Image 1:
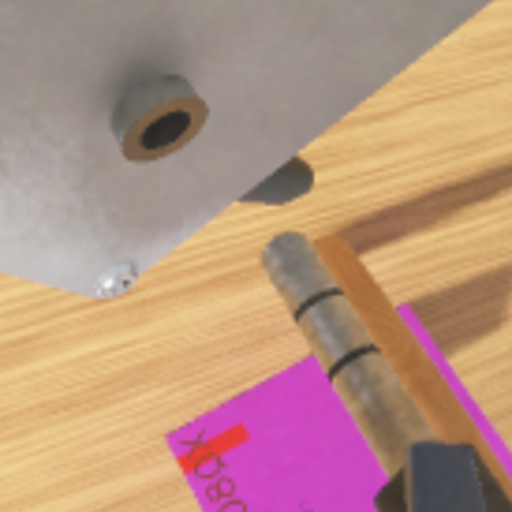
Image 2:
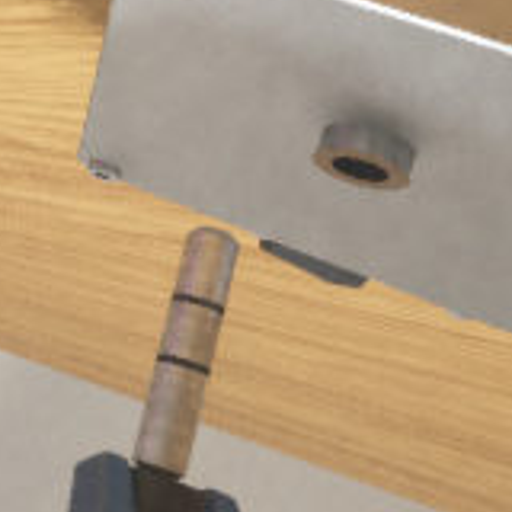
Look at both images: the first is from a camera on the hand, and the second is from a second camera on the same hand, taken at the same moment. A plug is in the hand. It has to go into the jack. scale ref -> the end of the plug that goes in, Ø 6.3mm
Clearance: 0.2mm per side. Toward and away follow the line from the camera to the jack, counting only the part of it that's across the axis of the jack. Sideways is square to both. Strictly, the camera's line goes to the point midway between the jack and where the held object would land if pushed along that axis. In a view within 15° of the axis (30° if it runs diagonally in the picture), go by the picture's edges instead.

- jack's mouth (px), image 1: (165, 130)
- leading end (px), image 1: (279, 244)
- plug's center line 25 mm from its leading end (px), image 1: (396, 432)
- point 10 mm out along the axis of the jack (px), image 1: (207, 197)
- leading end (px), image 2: (215, 232)
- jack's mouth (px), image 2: (359, 169)
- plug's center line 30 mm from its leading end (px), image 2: (156, 475)
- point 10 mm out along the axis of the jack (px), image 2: (335, 242)
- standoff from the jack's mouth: 14 mm
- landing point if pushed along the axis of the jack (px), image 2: (251, 133)
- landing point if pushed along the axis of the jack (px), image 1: (220, 153)
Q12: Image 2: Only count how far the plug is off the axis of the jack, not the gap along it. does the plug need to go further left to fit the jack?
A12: no
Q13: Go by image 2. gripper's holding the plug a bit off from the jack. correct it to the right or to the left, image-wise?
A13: to the right
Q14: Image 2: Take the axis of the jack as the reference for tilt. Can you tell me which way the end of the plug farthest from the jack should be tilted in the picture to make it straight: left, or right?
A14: Left
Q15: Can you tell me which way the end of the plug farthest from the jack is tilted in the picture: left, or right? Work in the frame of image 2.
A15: Right
